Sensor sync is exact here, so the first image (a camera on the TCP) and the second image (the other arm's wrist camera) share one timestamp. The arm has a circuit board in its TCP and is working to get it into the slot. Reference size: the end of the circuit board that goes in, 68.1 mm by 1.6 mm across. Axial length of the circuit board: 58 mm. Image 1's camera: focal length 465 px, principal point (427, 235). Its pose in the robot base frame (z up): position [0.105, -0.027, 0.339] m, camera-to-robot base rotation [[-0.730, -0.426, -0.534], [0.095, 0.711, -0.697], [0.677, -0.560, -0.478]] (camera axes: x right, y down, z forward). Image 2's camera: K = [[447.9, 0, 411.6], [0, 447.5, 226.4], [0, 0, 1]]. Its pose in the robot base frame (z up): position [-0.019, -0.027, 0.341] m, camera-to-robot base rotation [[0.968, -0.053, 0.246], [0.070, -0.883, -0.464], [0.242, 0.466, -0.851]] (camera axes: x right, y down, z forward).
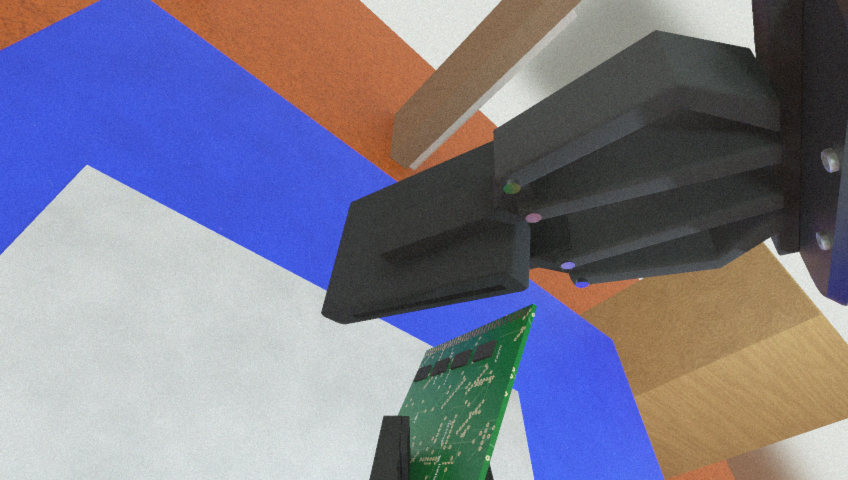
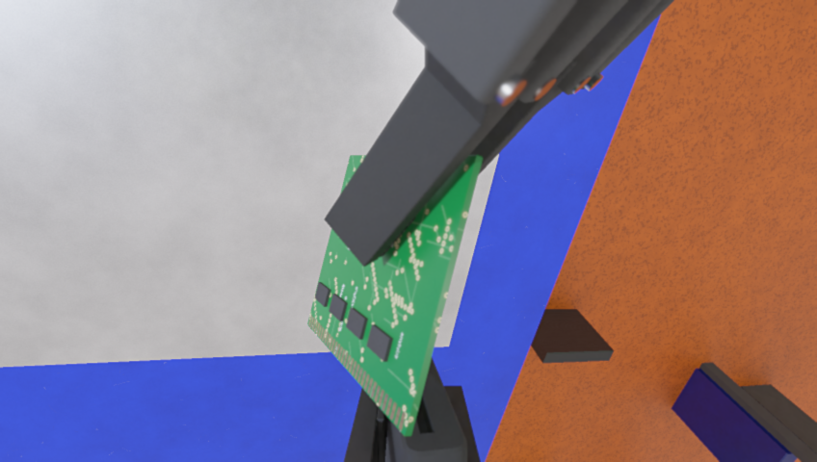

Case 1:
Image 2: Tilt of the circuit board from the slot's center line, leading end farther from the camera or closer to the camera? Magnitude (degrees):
closer, 7°
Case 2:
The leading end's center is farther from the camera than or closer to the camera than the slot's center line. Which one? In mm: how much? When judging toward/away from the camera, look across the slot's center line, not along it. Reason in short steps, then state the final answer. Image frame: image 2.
Image 2: leading end at (346, 367), slot at (407, 362)
Image 1: leading end at (473, 331), slot at (419, 303)
Let g be the gap along the axis, d the offset away from image 2's camera, and s the offset to the right in image 2
s ≈ -17.1 mm
In image 2 it looks -0.8 mm out along the axis: 0.9 g + 0.43 d + 0.03 s = -0.8
In image 1 it looks 20.2 mm across the axis (right is positive): -0.74 d - 0.67 s = 20.2
Solving: g = 5.3 mm, d = -11.8 mm
Answer: closer, 11.8 mm
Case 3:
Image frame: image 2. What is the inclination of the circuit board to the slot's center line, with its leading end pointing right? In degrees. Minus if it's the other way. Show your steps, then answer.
Leading end at (346, 367)
20 mm back along its center line: (364, 294)
If it were straight, that would be at (343, 294)
The difference has a component of 21.0 px right
At about 3.85 px/mm, that's 21.0 / 3.85 = 5.5 mm
Its tail end leans asin(5.5 / 20) = 16° that way, so its leading end points left
Answer: -16
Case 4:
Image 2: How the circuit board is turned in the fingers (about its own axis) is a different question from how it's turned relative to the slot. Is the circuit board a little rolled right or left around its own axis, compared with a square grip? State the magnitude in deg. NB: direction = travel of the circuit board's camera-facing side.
left, 31°
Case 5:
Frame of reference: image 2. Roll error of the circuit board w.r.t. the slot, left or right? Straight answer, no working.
right
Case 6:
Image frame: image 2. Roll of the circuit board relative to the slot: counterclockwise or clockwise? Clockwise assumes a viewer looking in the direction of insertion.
counterclockwise
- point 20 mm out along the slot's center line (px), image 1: (410, 360)
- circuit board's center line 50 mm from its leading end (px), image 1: (417, 474)
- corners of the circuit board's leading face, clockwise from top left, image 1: (428, 349), (530, 304), (534, 307), (431, 351)
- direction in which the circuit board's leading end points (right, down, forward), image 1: [0.38, -0.71, 0.59]
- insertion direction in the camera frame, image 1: [0.14, -0.86, 0.50]
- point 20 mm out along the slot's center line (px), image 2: (406, 297)
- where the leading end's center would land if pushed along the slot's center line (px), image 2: (347, 385)
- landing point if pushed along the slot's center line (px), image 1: (474, 317)
